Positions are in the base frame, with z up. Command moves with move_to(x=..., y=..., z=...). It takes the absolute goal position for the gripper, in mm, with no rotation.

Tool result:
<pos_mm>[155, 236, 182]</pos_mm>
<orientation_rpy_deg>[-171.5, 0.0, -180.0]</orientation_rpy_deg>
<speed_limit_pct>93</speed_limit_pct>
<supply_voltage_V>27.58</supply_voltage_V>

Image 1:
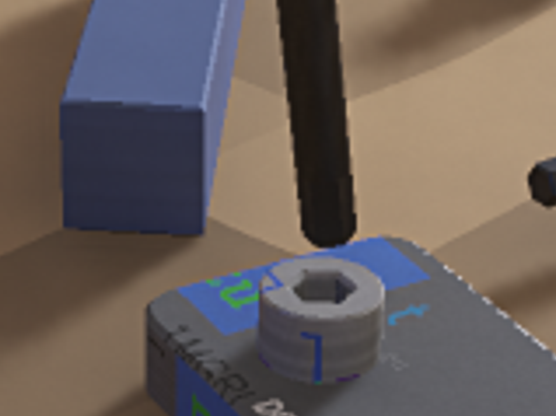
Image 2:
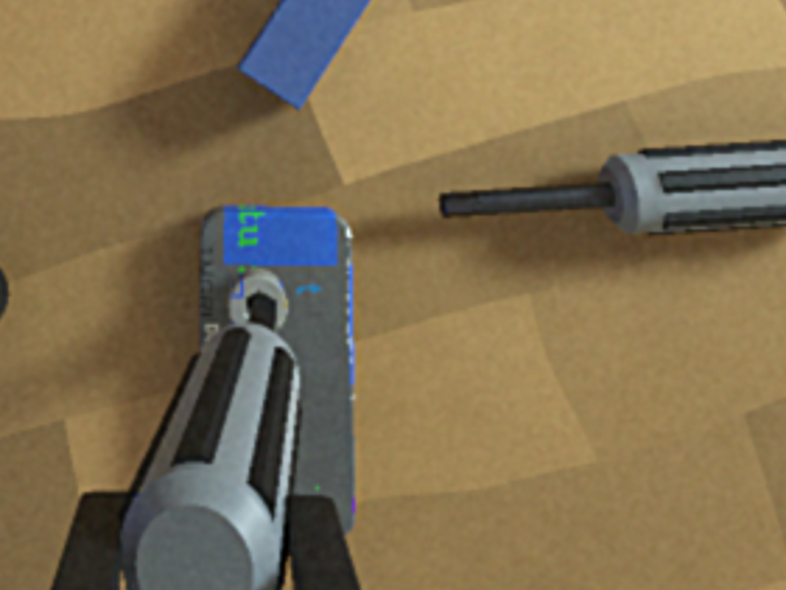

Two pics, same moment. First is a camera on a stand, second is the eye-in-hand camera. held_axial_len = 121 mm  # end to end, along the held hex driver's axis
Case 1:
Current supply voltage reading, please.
27.58 V
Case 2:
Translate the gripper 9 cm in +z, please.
move_to(x=155, y=236, z=272)
